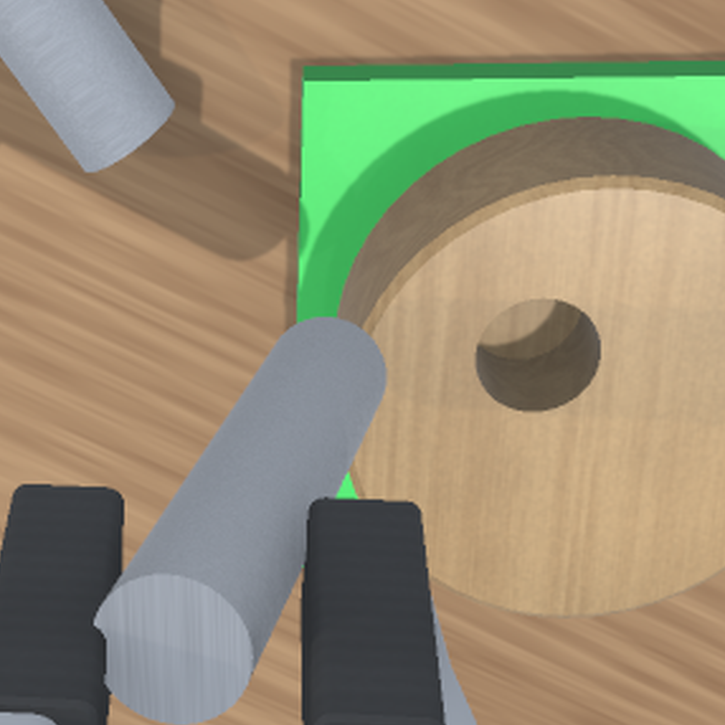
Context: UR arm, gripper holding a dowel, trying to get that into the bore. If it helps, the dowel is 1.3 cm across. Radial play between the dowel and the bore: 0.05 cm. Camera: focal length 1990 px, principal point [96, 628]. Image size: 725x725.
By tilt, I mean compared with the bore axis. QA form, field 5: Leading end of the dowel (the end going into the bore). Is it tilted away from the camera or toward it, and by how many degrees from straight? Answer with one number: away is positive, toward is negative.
10°
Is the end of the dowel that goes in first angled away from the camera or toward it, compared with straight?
away
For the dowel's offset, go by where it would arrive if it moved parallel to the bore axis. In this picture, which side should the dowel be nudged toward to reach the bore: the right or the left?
It should be nudged toward the right.
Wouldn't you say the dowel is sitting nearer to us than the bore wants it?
Yes
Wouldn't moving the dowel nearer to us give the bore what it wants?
No
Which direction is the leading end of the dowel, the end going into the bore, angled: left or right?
right
